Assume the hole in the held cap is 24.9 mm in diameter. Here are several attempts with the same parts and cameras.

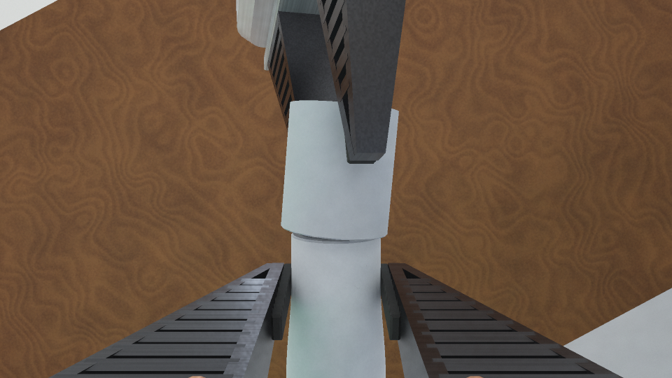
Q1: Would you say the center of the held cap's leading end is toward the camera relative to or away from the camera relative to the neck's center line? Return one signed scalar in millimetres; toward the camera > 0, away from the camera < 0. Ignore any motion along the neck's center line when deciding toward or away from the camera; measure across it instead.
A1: +2.2
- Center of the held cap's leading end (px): (334, 229)
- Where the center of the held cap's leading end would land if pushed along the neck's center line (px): (334, 234)
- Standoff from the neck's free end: 1.3 mm

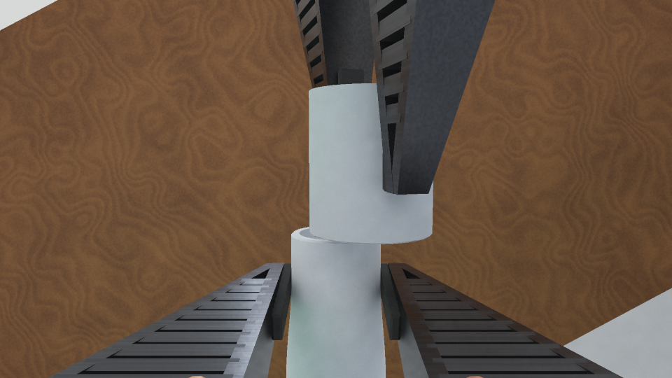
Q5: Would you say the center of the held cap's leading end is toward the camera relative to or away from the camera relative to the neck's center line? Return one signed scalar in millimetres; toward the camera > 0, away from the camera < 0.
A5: +16.8
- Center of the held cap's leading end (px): (370, 231)
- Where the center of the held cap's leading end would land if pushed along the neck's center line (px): (370, 246)
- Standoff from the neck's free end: 3.4 mm

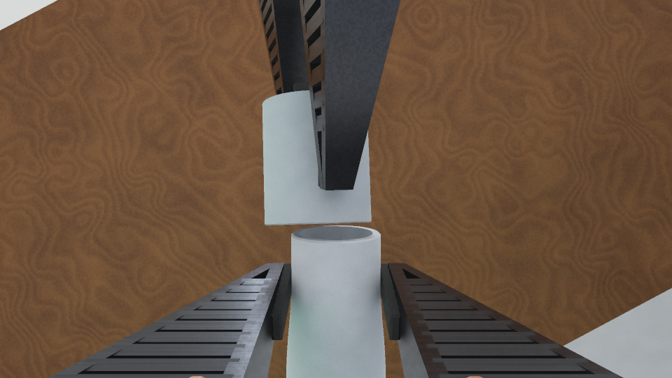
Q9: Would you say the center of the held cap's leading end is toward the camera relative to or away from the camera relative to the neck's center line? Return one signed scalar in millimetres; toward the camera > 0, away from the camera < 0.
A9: +1.9
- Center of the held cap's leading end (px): (318, 223)
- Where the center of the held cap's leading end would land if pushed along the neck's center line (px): (318, 234)
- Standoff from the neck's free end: 2.7 mm

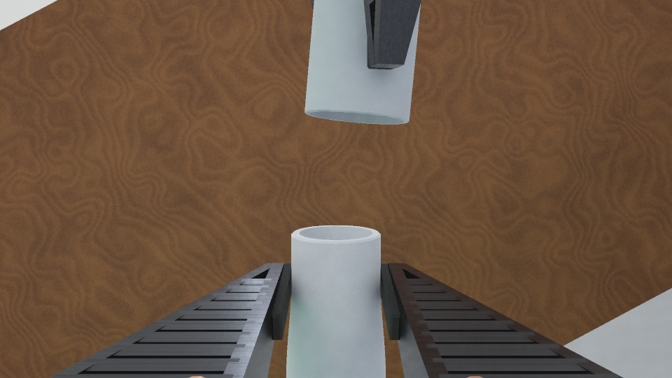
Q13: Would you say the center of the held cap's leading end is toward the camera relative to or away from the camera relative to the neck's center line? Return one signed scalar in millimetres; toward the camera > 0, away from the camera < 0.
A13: -2.7
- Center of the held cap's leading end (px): (356, 118)
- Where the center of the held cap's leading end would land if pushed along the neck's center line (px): (356, 230)
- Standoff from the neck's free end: 30.0 mm

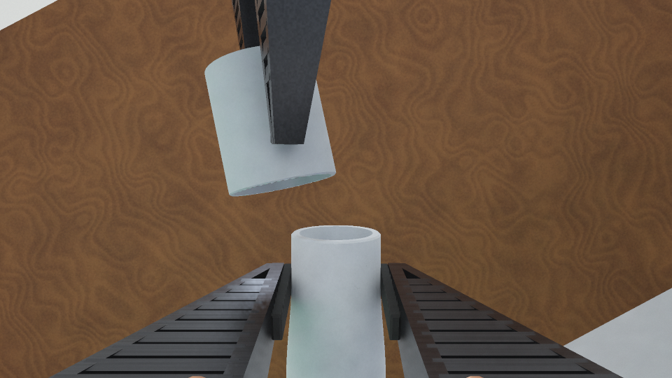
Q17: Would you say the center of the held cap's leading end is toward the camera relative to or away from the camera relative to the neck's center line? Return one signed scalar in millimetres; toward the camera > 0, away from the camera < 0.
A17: +2.5
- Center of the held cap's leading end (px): (283, 185)
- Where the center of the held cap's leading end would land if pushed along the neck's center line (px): (284, 234)
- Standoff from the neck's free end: 12.8 mm

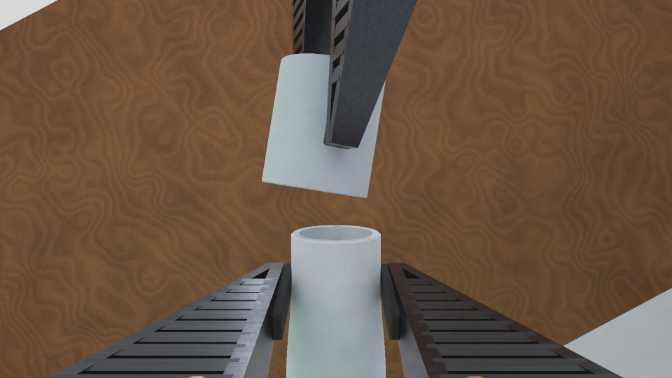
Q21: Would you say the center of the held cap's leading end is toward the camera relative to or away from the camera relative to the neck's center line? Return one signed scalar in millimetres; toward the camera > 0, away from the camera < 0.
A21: +0.9
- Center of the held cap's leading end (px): (314, 190)
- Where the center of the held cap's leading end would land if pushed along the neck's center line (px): (314, 233)
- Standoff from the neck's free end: 11.3 mm

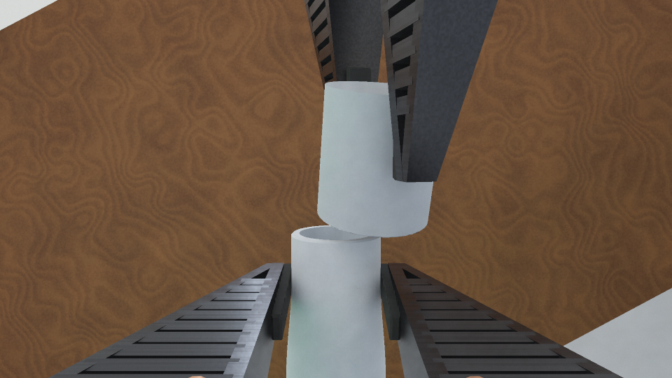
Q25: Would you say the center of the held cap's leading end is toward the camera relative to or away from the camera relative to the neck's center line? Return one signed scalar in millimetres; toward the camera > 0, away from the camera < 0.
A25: +5.6
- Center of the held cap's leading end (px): (372, 215)
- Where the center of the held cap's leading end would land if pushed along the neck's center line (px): (371, 237)
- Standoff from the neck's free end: 5.5 mm

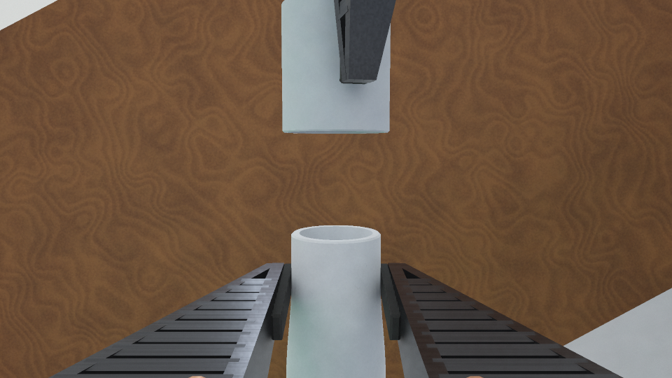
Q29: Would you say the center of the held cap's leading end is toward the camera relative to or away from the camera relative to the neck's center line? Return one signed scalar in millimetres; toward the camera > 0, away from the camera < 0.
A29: 0.0
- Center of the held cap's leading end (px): (335, 132)
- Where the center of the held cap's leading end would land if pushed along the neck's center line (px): (335, 232)
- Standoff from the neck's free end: 26.2 mm
